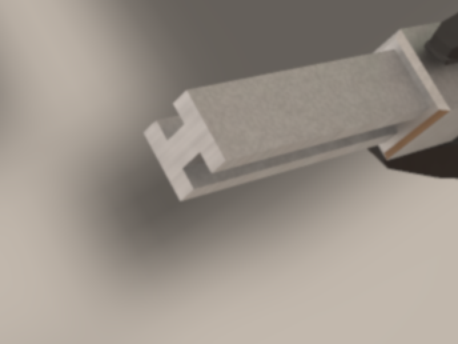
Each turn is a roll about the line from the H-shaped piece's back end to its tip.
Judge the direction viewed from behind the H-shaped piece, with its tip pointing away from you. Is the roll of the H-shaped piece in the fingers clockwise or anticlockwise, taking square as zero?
Anticlockwise

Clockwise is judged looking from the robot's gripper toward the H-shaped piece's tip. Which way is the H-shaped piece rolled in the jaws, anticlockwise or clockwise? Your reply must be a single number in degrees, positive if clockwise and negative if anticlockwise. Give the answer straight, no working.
-18

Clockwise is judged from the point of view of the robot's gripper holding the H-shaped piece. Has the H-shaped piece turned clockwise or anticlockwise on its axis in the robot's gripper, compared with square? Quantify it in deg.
18 deg anticlockwise

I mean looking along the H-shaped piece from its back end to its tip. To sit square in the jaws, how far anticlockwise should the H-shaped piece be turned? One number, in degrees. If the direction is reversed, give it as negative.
-18
